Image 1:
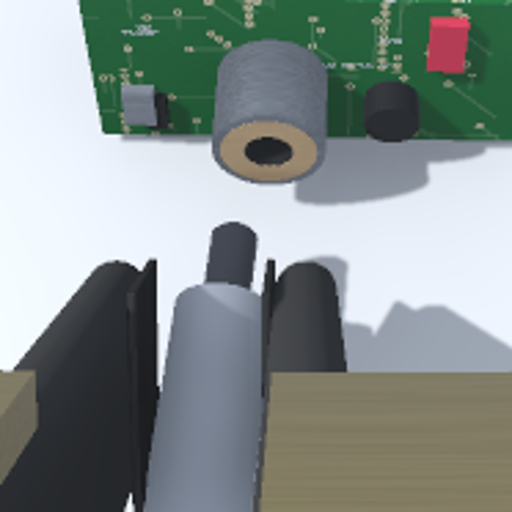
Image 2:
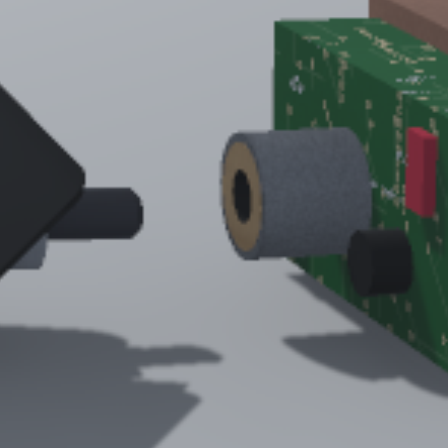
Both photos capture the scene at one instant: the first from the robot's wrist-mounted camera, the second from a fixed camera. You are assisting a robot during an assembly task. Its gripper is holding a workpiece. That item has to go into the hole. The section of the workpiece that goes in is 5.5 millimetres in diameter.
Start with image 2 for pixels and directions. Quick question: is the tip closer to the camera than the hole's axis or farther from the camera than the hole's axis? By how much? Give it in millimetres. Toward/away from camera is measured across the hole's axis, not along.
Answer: 4 mm farther
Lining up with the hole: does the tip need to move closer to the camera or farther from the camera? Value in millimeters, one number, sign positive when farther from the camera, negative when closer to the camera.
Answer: -4
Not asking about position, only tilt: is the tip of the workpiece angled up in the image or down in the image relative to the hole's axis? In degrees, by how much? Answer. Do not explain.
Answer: 1.8 deg down
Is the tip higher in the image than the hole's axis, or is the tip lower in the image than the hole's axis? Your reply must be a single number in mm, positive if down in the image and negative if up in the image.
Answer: 1
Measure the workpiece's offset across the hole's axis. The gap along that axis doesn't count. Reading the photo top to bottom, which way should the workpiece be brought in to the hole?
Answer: Toward the top
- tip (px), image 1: (235, 231)
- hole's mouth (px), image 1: (268, 151)
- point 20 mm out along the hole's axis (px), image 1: (261, 292)
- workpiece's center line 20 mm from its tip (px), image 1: (214, 379)
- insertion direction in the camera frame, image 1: [0.03, -0.82, 0.58]
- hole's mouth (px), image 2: (242, 196)
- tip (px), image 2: (138, 212)
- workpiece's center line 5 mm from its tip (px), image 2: (91, 214)
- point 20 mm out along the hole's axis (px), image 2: (58, 207)
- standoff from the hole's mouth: 10 mm
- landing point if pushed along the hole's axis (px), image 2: (230, 207)
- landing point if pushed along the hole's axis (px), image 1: (240, 161)
